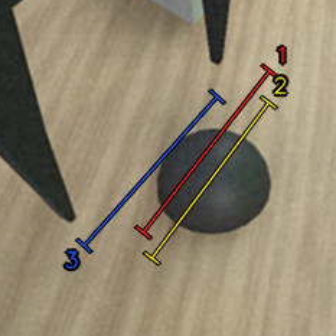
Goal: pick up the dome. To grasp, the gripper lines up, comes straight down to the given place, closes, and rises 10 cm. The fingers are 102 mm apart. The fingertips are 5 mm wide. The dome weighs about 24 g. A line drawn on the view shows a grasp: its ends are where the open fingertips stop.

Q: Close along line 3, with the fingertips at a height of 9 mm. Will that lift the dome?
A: No
